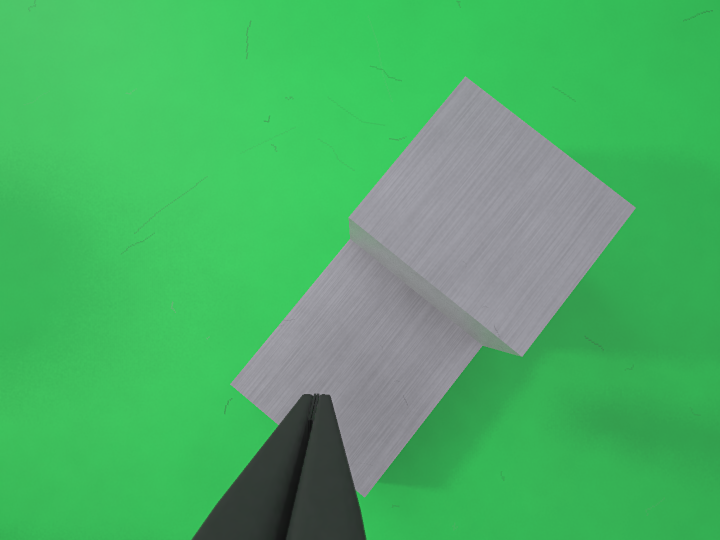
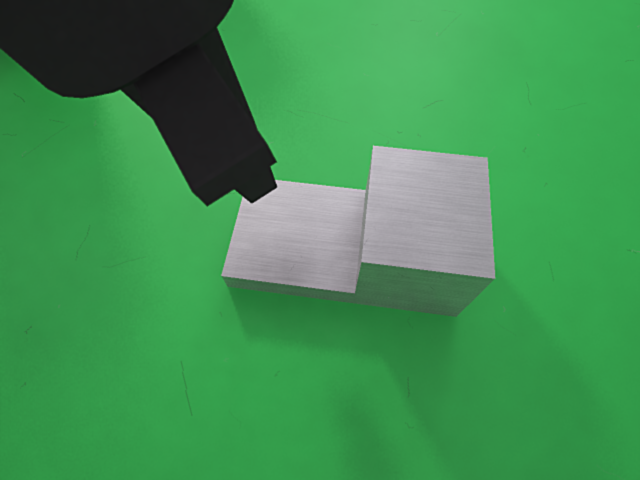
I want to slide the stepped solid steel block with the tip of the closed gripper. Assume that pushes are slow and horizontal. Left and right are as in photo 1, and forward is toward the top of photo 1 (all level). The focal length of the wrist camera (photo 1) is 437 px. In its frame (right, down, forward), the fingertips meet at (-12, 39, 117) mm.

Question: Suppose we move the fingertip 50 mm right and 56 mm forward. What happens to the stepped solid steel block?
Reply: It slides along with almost no turn.

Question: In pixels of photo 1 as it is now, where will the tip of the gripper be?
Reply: (496, 209)
